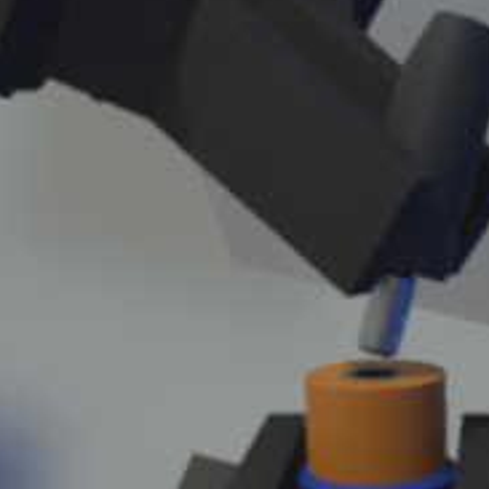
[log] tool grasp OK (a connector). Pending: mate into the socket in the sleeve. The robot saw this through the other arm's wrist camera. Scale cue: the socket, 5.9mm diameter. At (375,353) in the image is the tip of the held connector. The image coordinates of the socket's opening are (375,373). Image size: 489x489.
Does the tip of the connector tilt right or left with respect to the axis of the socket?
Left
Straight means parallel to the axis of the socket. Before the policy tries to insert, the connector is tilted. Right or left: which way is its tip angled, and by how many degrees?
Left, 16.9 degrees
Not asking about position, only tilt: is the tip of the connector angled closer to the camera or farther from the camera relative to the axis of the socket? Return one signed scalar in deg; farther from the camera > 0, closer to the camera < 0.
-4.9
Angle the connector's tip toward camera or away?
away
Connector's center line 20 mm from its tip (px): (417,200)
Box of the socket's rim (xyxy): [352, 368, 399, 378]
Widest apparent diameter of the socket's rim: 46 px
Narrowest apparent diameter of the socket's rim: 10 px
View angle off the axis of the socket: 77.7°
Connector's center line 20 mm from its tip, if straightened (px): (370,194)
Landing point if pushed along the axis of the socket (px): (376,373)
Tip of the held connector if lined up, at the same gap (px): (375,353)
